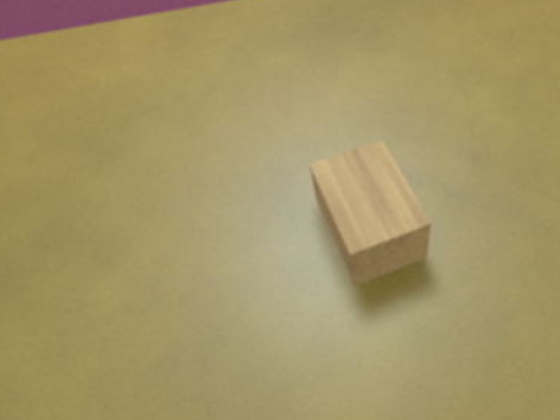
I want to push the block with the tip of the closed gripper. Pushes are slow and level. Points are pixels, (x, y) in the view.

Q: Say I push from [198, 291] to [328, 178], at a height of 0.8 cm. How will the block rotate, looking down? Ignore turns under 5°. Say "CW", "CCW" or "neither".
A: CW
